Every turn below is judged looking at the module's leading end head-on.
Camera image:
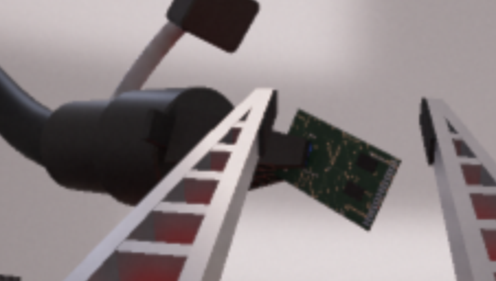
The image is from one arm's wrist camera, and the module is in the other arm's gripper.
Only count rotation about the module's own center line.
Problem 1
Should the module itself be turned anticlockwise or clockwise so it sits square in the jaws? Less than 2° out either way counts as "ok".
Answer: Clockwise

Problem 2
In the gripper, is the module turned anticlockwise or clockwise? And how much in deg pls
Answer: 7° anticlockwise
